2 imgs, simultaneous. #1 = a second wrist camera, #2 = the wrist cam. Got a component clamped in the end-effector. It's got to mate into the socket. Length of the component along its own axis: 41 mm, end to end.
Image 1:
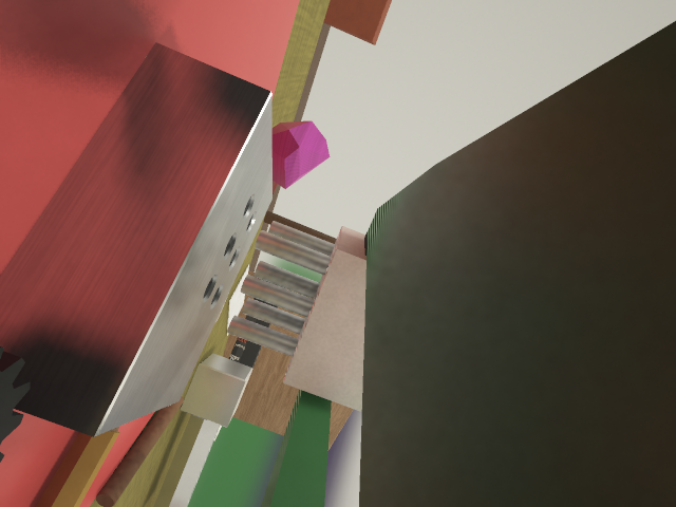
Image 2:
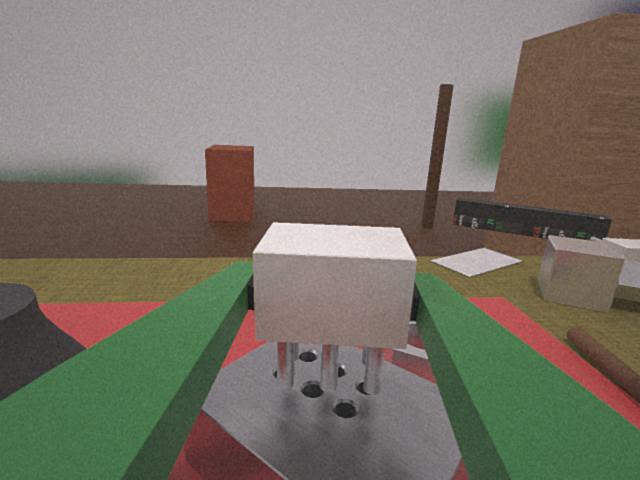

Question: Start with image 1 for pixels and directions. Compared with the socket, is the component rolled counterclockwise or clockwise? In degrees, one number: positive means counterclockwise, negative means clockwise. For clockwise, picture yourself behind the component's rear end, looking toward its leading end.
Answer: 35
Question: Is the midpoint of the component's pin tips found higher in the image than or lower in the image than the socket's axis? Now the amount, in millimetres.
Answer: 3.8 mm lower
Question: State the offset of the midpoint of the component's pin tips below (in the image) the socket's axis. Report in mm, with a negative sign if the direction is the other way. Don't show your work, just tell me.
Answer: 3.8
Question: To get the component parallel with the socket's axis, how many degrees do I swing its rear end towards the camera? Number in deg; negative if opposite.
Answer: -1
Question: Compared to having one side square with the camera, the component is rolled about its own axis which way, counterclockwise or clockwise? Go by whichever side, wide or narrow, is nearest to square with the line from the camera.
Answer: Counterclockwise
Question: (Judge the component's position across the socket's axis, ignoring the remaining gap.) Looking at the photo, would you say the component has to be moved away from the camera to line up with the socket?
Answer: Yes
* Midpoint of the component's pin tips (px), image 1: [251, 275]
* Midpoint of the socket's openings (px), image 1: [232, 252]
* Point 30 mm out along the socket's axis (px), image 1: [333, 292]
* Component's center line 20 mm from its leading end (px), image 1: [322, 302]
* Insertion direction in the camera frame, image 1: [-0.93, -0.37, -0.06]
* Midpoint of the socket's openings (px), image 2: [324, 379]
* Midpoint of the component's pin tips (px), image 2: [329, 372]
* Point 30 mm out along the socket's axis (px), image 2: [329, 293]
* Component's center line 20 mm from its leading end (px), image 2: [331, 311]
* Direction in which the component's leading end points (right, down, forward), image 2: [-0.03, 0.95, 0.31]
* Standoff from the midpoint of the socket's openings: 7.9 mm
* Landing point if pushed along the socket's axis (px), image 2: [328, 394]
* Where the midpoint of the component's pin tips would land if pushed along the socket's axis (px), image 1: [222, 264]
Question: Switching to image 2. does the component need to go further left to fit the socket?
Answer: yes
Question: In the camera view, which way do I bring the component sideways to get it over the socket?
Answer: To the left
